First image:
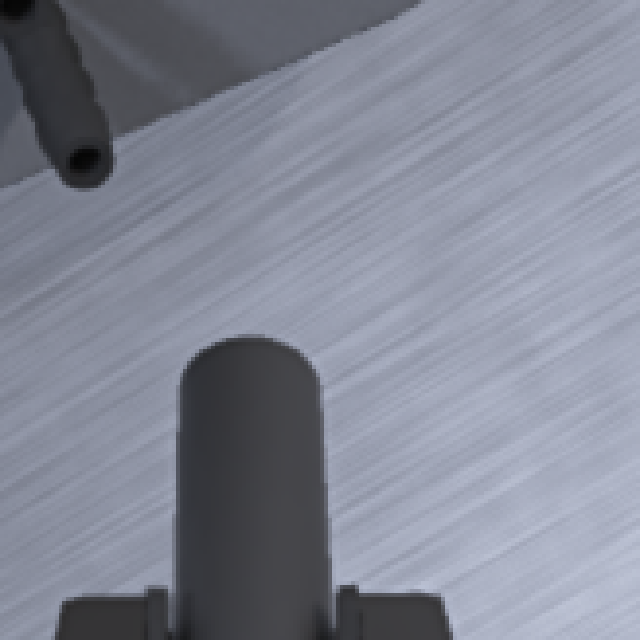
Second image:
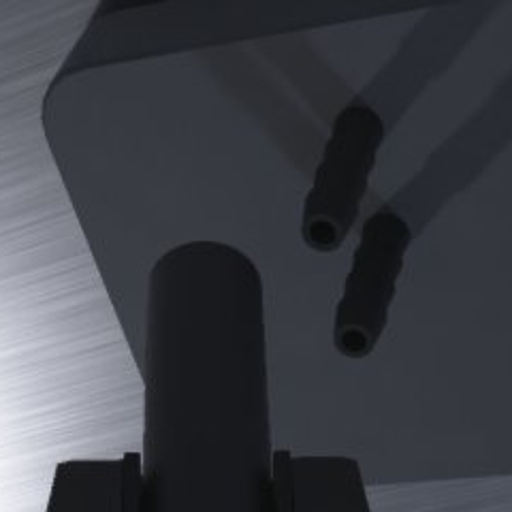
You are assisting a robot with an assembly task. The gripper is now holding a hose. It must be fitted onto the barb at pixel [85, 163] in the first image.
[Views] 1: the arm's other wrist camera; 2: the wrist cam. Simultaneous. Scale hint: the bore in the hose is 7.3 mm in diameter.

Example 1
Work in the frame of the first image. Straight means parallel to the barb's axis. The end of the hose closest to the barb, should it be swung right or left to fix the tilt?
It should be swung left.
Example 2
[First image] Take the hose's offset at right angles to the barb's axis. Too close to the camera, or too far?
Too far.
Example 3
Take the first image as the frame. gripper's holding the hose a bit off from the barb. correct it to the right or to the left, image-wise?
to the left
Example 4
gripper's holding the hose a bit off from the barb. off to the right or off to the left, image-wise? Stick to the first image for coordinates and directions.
to the right
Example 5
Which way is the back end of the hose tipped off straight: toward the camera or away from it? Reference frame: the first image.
The back end is tipped toward the camera.
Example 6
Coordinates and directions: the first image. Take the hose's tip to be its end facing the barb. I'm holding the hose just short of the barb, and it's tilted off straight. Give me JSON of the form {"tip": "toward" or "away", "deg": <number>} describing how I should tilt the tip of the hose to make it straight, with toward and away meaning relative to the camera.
{"tip": "toward", "deg": 5}
